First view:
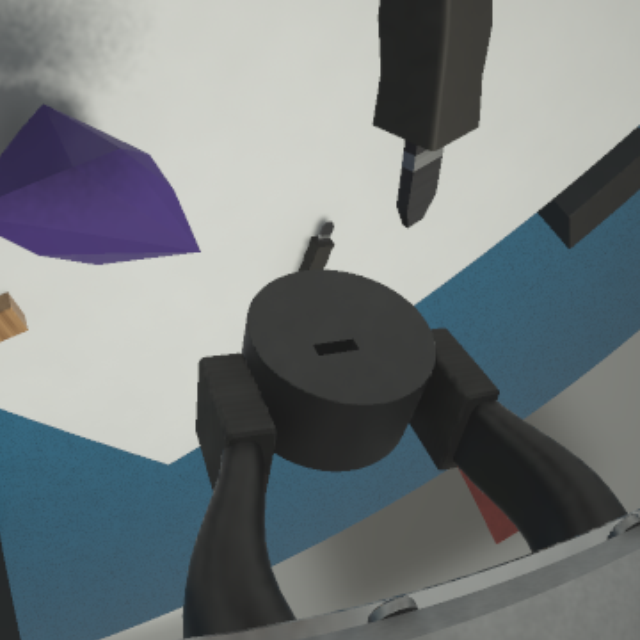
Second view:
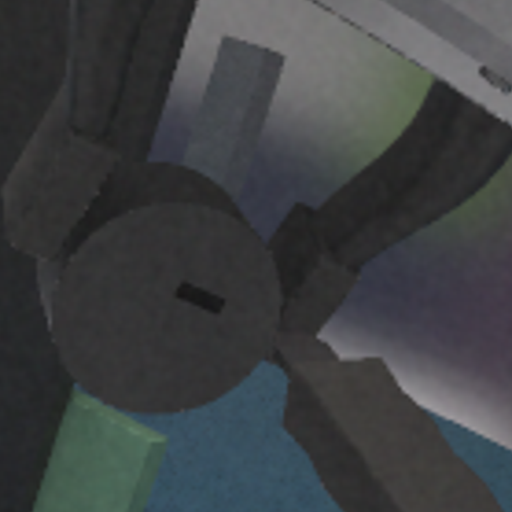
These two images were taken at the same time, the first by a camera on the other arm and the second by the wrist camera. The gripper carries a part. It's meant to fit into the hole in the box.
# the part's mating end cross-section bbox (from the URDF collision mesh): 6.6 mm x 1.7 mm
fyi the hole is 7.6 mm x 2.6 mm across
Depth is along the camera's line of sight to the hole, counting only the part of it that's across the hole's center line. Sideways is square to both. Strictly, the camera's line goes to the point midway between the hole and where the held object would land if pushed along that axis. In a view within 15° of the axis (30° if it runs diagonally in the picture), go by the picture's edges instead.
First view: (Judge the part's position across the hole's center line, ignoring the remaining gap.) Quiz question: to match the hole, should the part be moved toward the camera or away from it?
Away from it
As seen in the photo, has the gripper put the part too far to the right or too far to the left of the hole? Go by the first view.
It has put it too far to the right.
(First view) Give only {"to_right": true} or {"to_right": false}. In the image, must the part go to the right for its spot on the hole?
{"to_right": false}
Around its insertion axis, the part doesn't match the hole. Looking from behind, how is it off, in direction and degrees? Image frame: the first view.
Counter-clockwise by 24°
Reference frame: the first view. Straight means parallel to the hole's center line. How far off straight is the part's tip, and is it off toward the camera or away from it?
4°, away from the camera
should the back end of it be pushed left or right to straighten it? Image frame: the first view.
right
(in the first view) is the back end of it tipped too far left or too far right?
left
